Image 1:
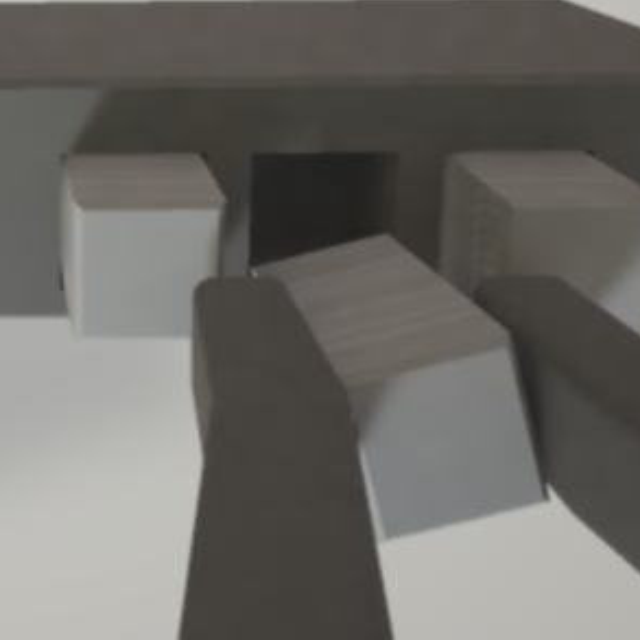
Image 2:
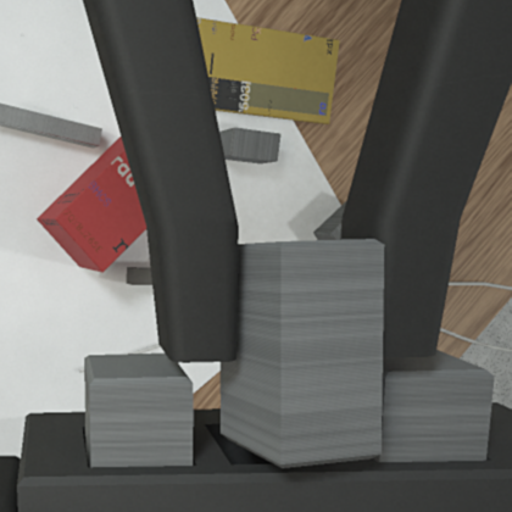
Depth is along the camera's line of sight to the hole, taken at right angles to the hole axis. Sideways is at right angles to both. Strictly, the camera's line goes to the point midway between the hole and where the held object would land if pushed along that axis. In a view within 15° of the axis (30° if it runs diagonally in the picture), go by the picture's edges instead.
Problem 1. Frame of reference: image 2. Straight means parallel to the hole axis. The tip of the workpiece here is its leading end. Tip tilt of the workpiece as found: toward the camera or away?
As found, the tip is tilted 6° toward the camera.
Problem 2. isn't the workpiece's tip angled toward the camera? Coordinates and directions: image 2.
yes
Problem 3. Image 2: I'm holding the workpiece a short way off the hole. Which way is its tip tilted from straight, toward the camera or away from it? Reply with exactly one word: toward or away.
toward
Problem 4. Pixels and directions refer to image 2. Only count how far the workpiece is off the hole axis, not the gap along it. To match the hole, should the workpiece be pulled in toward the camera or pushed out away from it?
Pushed out
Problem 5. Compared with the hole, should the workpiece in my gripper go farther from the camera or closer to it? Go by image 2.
It should go farther from the camera.
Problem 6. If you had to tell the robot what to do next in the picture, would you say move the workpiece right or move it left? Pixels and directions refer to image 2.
I'd say move it left.
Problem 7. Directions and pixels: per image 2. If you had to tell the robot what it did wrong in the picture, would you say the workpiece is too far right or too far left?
I'd say it's too far right.
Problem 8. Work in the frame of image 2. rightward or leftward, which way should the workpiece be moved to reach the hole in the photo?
leftward
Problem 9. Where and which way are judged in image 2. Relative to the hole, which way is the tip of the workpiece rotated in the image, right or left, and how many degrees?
Right, 2 degrees
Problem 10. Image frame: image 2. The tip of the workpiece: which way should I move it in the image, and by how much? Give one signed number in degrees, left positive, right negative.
2°
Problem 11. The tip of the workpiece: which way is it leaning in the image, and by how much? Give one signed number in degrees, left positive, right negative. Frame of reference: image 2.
-2°
